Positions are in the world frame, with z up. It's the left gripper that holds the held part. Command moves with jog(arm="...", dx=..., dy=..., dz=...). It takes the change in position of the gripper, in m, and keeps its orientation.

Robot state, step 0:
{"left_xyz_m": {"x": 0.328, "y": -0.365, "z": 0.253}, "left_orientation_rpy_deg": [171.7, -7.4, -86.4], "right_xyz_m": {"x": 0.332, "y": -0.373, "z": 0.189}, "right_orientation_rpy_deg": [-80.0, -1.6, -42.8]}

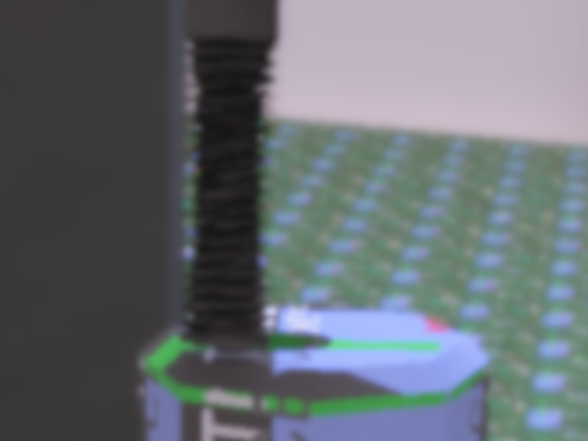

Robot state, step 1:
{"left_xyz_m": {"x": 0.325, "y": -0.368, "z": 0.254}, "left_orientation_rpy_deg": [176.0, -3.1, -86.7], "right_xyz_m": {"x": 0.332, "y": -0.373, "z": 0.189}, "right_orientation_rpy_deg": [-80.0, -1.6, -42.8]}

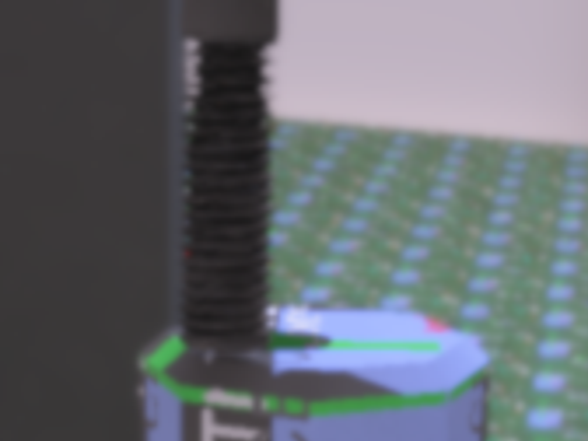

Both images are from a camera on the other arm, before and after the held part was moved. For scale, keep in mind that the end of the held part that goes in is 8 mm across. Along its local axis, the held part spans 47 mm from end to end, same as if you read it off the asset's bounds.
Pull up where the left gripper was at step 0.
{"x": 0.328, "y": -0.365, "z": 0.253}
